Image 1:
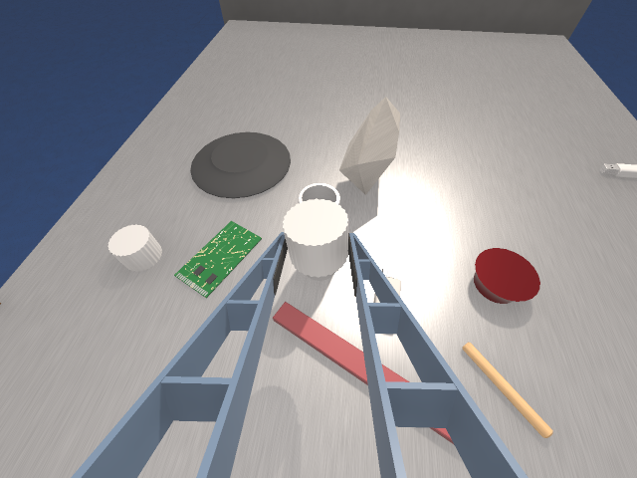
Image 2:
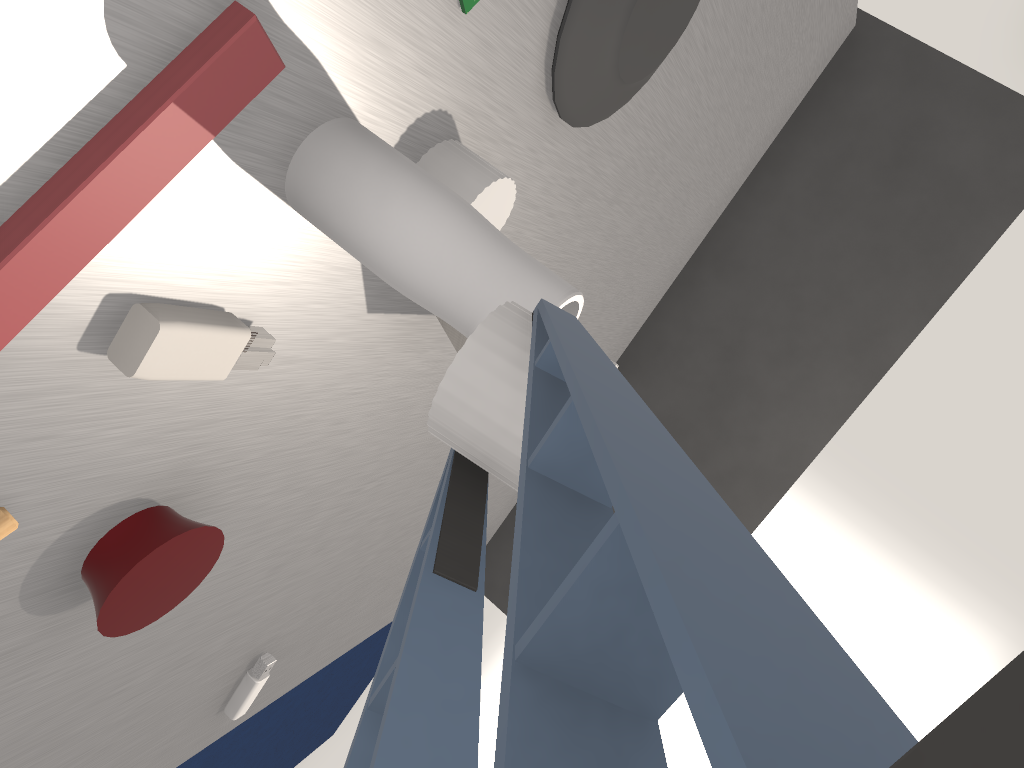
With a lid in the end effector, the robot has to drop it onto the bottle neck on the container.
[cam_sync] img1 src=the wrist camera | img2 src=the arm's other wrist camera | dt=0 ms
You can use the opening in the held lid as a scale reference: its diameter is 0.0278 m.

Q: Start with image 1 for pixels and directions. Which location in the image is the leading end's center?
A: (319,252)
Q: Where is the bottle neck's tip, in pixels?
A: (319,197)
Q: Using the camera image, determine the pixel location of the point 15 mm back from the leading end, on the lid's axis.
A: (316,233)
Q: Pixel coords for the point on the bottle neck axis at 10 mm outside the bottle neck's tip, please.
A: (319,185)
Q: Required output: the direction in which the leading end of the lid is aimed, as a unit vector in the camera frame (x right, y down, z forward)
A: [0.08, 0.66, 0.75]
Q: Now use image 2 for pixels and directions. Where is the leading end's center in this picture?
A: (474,368)
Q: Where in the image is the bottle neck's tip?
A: (551,337)
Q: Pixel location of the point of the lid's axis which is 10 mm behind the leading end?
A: (515,394)
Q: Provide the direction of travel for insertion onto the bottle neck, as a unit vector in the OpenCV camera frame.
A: [-0.75, -0.60, 0.27]
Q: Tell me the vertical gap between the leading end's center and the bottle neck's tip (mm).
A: 2.0
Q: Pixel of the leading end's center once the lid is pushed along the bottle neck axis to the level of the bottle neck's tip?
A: (466,362)
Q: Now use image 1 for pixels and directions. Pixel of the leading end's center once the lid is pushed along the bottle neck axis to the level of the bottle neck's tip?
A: (319,254)
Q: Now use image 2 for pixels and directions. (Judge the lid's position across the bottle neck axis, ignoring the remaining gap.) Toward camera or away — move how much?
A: 39.4 mm away from the camera.
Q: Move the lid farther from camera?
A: Yes
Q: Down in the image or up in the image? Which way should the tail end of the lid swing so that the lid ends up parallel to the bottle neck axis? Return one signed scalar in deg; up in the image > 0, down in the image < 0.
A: -6
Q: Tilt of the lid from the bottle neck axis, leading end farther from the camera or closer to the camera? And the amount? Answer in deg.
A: 4° closer
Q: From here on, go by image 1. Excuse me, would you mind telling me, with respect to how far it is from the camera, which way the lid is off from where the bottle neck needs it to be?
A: Too near the camera
